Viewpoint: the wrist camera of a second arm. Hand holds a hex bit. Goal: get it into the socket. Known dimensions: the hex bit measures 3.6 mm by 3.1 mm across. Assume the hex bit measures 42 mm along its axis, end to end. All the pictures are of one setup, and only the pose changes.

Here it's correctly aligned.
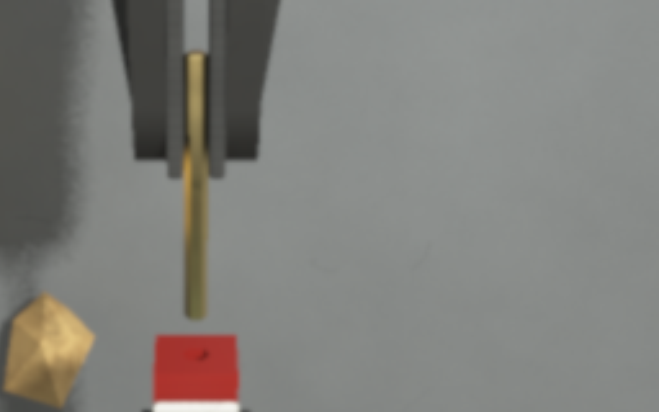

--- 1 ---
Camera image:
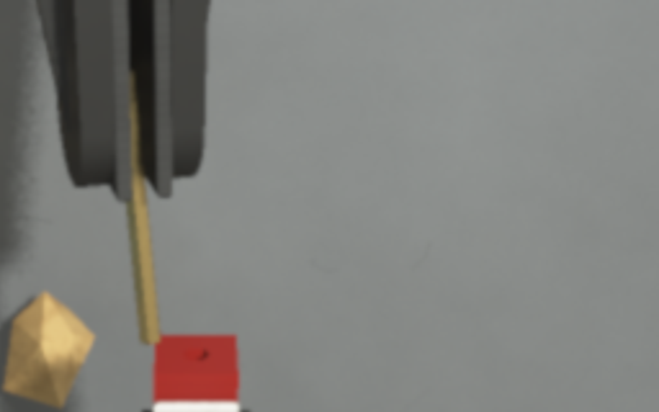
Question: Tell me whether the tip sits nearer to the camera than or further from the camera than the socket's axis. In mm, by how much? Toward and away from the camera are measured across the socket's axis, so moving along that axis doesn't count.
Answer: 2.1 mm nearer
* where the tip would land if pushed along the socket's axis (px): (151, 361)
